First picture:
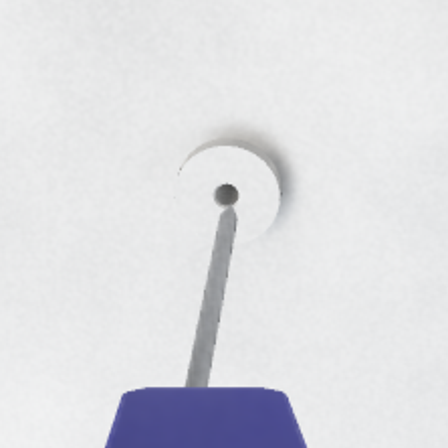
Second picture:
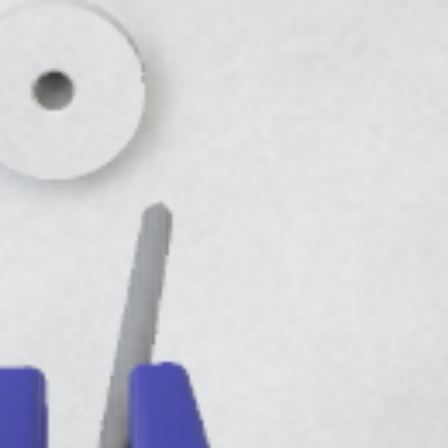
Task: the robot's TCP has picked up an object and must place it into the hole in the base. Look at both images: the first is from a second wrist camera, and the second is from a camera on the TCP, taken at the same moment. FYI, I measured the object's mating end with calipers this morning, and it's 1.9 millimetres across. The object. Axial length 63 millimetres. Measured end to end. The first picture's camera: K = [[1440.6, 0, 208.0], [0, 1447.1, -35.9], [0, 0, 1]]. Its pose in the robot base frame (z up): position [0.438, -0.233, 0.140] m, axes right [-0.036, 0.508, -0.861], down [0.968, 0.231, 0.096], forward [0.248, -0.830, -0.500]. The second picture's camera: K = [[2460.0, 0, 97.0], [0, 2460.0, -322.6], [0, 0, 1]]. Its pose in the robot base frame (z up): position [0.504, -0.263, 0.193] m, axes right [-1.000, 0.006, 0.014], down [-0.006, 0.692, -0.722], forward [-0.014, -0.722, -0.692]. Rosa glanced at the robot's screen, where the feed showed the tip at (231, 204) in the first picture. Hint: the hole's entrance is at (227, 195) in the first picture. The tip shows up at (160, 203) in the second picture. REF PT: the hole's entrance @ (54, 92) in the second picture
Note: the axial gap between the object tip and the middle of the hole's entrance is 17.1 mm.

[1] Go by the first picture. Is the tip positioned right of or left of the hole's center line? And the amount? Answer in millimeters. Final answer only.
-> 0.6 mm right
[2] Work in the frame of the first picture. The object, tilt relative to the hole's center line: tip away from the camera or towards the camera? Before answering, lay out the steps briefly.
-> If it were straight, the object would be seen about 24° from end-on
It's seen about 30° from end-on
Its back end leans 30 - 24 = 6° away from the camera, so its tip points towards the camera
Answer: towards
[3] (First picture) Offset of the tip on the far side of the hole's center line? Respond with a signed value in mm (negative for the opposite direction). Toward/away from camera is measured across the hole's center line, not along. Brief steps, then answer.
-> The first picture: tip at (231, 204), hole at (227, 195)
The second picture: tip at (160, 203), hole at (54, 92)
Let g be the gap along the axis, d the offset away from the first picture's camera, and s the offset to the right in the first picture
s ≈ 0.6 mm
In the first picture it looks 0.8 mm out along the axis: 0.4 g + 0.92 d = 0.8
In the second picture it looks 6.5 mm across the axis (right is positive): -0.99 d - 0.17 s = 6.5
Solving: g = 17.3 mm, d = -6.7 mm
Answer: -6.7
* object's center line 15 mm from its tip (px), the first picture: (215, 284)
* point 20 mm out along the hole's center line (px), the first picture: (208, 274)
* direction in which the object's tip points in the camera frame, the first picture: [0.11, -0.33, 0.94]
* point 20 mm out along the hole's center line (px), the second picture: (53, 190)
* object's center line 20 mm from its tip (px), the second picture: (137, 331)
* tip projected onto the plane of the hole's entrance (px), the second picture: (150, 118)
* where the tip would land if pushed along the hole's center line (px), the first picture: (245, 144)
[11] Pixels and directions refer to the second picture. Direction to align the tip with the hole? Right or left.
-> left
